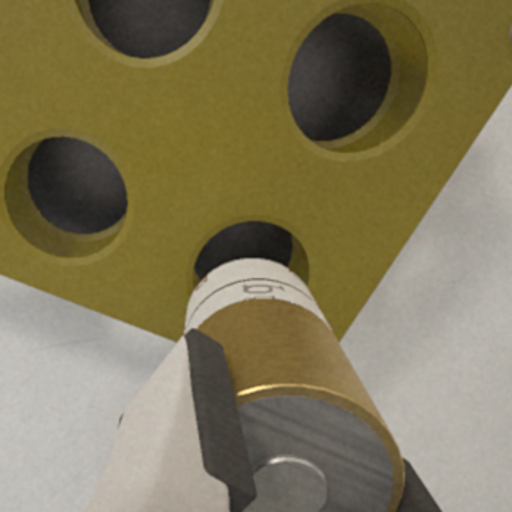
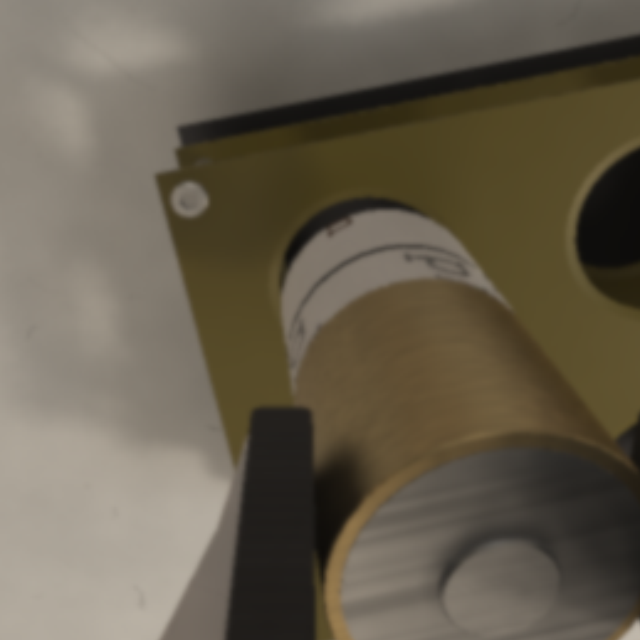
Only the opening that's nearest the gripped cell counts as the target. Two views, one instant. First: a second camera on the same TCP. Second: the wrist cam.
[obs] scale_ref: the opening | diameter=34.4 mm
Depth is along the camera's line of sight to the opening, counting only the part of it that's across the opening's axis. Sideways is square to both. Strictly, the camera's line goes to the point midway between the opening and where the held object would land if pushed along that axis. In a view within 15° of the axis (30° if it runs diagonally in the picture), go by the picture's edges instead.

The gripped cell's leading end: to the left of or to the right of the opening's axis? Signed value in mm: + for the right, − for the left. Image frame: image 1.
-3.8
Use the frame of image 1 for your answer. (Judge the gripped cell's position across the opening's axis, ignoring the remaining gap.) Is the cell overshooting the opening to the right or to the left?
left
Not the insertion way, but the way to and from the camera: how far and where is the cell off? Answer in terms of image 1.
2.3 mm too far from the camera
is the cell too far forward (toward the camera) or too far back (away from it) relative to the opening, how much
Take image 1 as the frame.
too far back, 2.3 mm
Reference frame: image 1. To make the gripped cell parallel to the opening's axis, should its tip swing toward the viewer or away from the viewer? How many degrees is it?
toward, 5°
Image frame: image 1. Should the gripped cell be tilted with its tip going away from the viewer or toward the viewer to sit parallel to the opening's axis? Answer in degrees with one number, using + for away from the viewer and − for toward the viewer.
-5
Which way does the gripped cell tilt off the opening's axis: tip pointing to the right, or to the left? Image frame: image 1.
right
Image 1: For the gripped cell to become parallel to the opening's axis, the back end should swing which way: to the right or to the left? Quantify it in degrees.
right, 2°
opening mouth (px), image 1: (251,278)
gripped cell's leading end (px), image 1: (249,319)
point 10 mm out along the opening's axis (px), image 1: (256,292)
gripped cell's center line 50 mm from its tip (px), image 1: (275,438)
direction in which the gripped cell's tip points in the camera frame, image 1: [0.08, -0.34, 0.94]
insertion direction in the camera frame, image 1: [0.02, -0.41, 0.91]
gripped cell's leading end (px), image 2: (379,302)
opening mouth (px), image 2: (367,283)
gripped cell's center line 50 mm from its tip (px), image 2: (464,502)
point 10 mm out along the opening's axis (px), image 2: (372,304)
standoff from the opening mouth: 19.4 mm
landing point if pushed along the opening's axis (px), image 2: (370,262)
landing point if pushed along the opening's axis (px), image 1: (240,288)
